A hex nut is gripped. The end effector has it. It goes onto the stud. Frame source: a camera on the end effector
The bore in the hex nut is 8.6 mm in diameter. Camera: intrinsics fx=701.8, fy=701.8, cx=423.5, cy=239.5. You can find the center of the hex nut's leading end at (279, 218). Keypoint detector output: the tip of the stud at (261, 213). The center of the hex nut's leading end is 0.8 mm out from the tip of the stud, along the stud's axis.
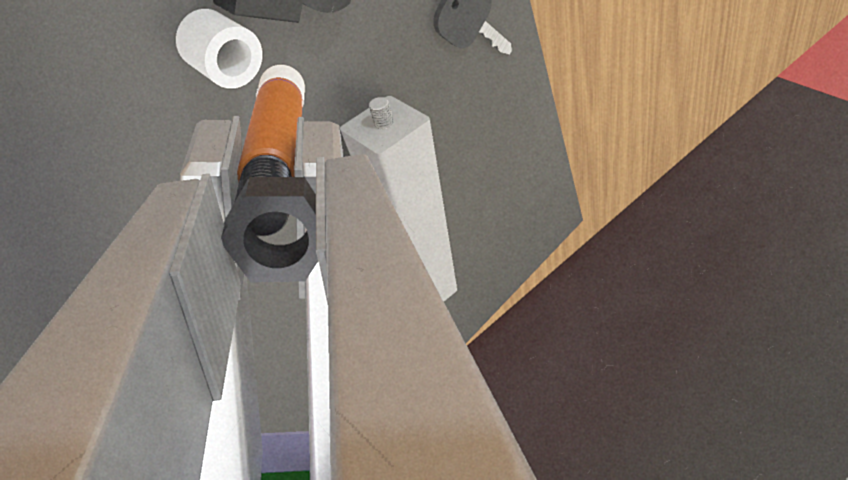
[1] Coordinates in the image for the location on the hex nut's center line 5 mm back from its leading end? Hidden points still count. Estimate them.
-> (277, 234)
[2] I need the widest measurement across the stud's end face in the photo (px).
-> 56
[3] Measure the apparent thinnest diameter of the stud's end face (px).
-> 48
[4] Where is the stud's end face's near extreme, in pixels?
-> (264, 188)
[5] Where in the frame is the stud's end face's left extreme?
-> (233, 209)
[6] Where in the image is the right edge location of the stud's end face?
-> (288, 217)
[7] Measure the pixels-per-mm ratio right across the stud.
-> 7.3
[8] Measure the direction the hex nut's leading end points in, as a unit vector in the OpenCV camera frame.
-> [-0.13, -0.47, 0.87]
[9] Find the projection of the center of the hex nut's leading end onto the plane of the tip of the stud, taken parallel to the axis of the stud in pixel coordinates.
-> (279, 215)
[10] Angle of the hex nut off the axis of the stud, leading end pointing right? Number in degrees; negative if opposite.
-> 0
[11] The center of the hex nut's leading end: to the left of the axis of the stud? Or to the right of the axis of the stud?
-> right
